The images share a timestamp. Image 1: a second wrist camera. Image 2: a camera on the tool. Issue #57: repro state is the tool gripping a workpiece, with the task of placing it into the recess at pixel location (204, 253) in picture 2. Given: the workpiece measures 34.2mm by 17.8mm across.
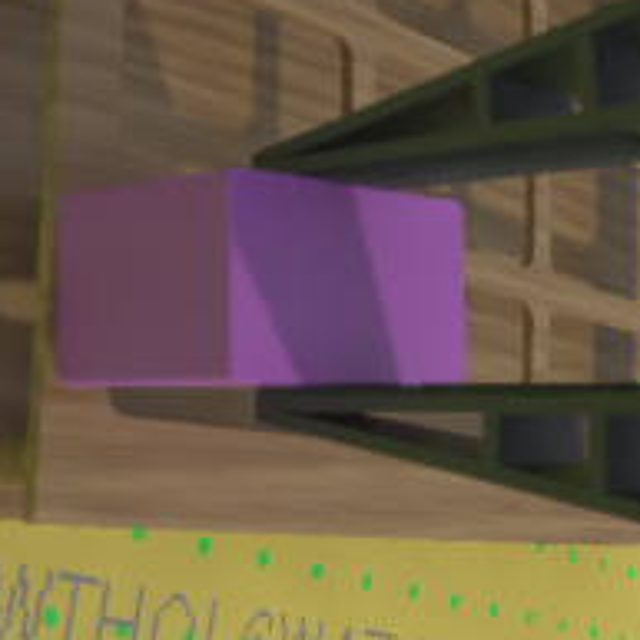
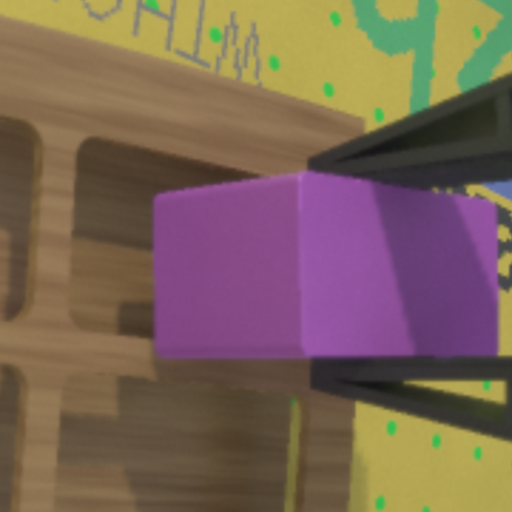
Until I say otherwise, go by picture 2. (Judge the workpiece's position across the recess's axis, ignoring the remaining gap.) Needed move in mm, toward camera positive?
8.2 mm

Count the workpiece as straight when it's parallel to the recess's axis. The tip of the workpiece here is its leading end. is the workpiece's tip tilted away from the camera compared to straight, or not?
no

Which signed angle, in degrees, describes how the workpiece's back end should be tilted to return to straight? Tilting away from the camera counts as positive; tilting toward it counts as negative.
-2°

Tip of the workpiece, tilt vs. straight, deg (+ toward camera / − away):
2°

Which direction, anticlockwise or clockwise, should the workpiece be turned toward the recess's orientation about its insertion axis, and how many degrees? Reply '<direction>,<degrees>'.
clockwise,5

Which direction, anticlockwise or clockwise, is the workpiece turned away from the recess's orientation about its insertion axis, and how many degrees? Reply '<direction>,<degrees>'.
anticlockwise,5

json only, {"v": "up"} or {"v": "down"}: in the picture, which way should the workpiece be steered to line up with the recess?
{"v": "up"}
